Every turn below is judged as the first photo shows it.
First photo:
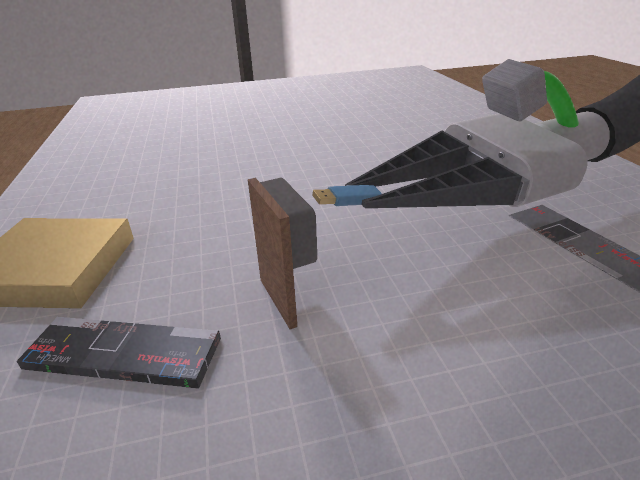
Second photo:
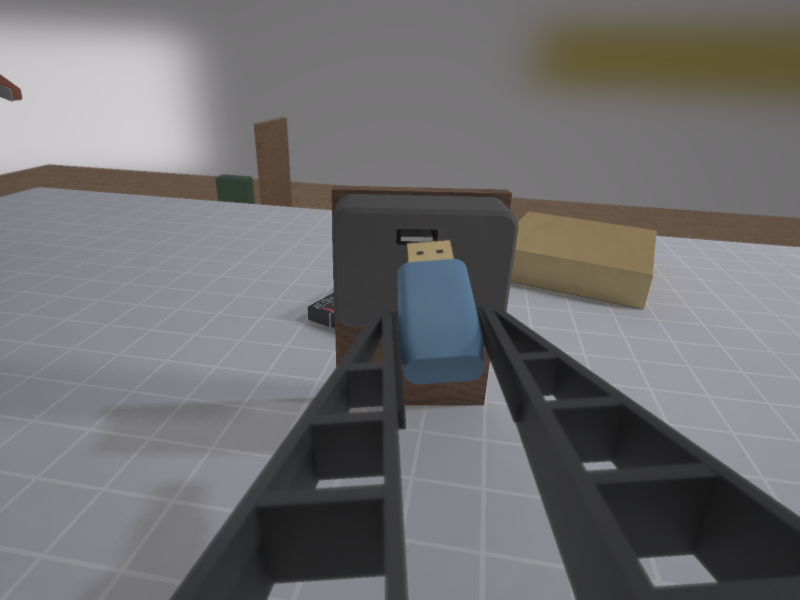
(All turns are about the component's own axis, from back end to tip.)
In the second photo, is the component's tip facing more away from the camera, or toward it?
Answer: away
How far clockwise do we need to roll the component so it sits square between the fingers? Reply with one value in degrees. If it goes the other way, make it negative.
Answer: -2
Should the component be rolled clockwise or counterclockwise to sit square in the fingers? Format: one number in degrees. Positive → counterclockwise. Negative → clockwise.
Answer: 2
